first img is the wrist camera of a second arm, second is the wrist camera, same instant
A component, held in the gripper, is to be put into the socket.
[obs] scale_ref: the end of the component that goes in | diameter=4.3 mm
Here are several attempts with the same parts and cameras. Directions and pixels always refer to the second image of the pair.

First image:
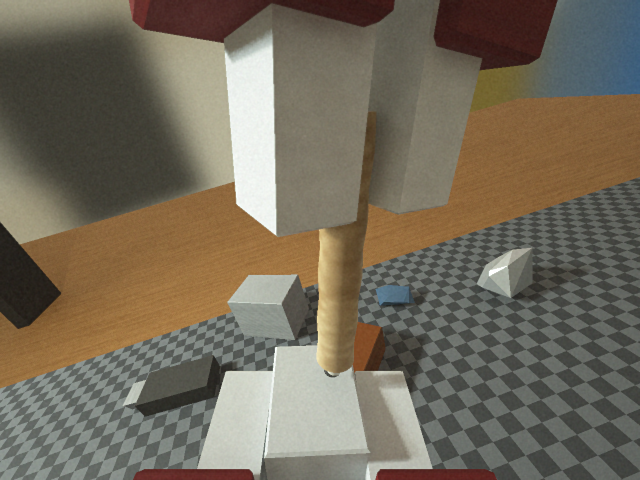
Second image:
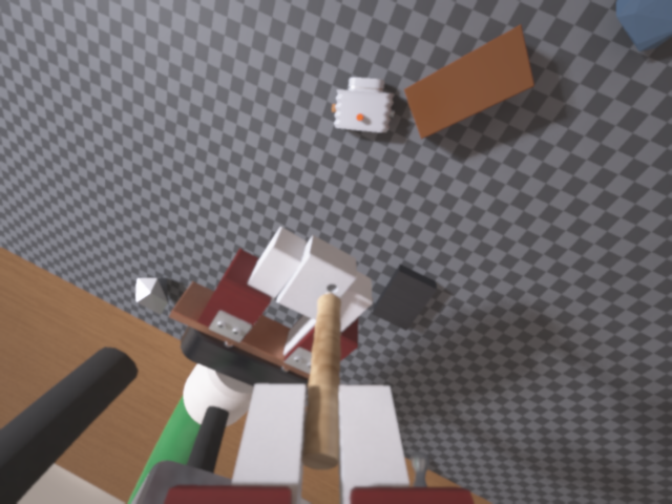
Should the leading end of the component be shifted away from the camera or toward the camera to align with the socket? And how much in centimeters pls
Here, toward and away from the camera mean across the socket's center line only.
Toward, 0.18 cm
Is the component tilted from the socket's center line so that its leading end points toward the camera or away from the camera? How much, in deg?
0 deg
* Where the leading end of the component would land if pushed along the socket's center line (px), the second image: x=330, y=291

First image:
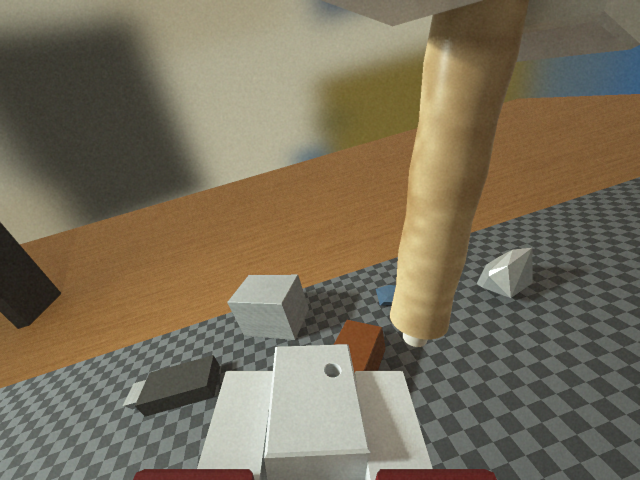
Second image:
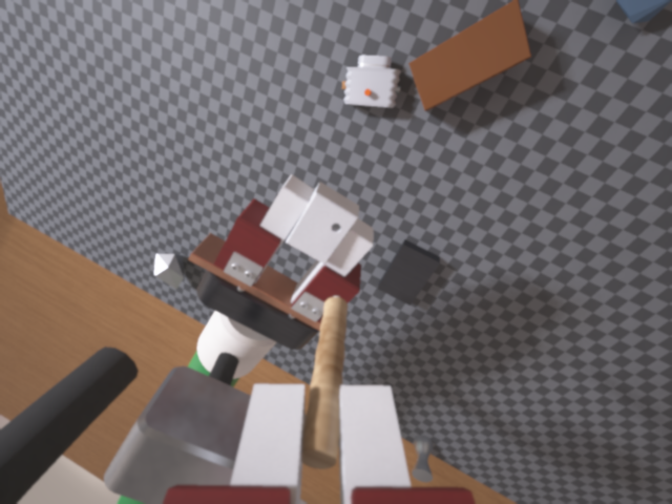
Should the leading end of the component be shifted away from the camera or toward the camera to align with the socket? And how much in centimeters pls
Toward, 2.01 cm
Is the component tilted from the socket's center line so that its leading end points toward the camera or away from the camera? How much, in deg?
Away, 1 deg
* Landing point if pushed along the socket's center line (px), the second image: x=340, y=264

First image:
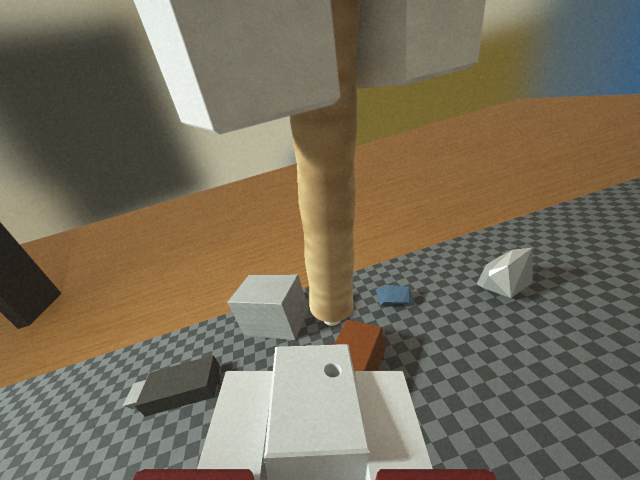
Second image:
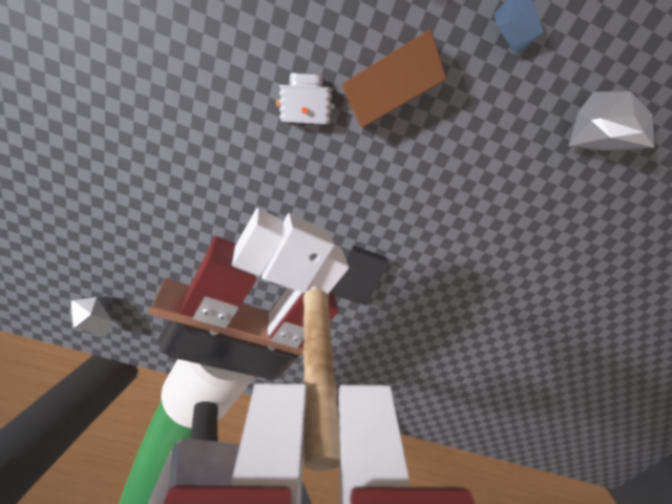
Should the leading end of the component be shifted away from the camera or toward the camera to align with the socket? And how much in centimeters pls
Toward, 0.18 cm
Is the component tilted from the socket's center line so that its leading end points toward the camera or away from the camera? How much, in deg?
Toward, 3 deg
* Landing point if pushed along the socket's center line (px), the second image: x=308, y=262

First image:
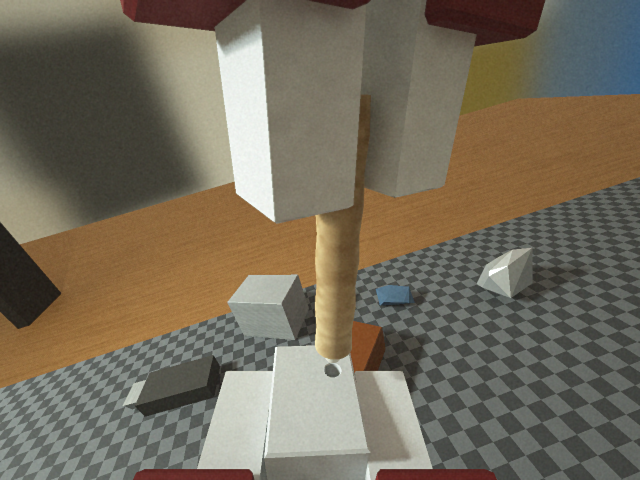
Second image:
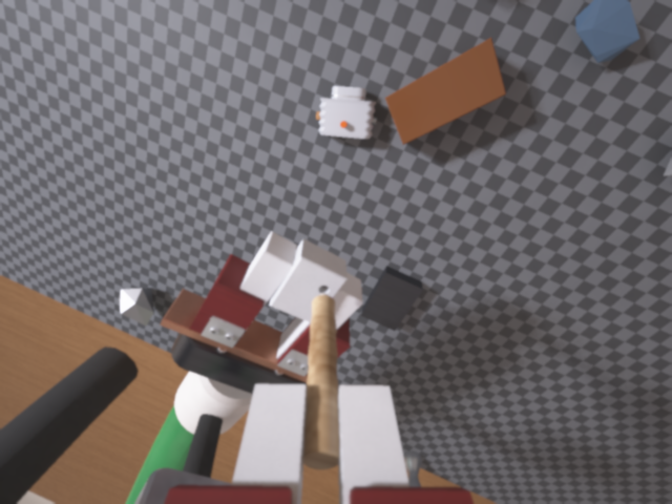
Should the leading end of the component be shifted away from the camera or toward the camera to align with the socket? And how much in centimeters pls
Away, 0.01 cm
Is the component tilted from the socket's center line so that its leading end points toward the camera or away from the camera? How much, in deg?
0 deg
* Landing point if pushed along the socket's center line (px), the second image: x=324, y=289
